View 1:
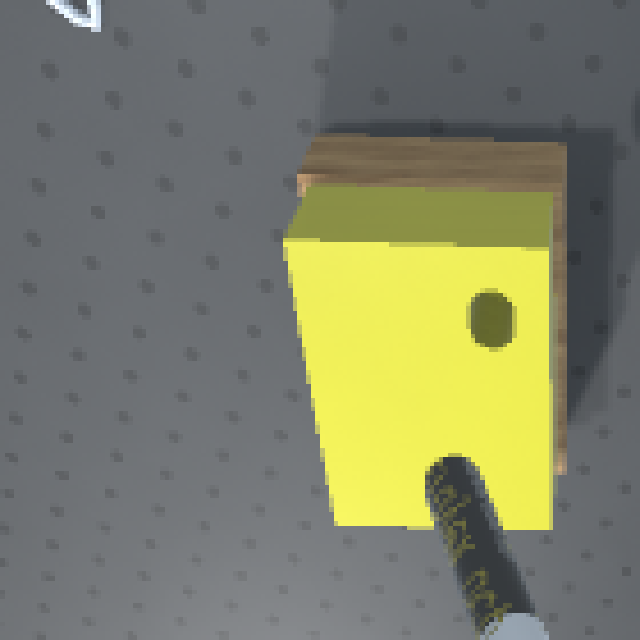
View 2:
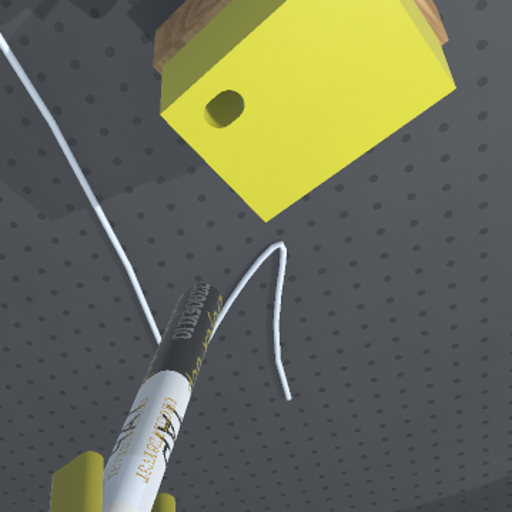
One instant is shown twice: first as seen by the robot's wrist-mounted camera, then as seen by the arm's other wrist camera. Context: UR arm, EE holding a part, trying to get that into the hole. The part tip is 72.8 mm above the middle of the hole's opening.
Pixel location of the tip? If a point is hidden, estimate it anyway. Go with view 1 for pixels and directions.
(452, 487)
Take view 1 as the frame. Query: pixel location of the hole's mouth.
(491, 320)
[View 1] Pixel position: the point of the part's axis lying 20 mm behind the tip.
(483, 566)
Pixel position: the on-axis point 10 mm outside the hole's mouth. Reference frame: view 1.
(488, 344)
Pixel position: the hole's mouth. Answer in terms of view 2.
(224, 109)
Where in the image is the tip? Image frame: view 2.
(199, 302)
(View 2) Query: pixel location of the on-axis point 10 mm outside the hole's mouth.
(224, 129)
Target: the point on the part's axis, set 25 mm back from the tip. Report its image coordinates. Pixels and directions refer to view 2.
(177, 359)
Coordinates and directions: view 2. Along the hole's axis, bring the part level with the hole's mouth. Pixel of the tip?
(199, 130)
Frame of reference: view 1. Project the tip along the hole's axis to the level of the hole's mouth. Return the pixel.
(489, 274)
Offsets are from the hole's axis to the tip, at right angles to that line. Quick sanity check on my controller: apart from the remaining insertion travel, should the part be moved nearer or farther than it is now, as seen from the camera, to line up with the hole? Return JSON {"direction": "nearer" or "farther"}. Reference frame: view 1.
{"direction": "farther"}
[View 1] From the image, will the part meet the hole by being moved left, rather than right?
No
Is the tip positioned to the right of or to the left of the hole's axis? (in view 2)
Left
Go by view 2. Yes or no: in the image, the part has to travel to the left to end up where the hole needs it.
No
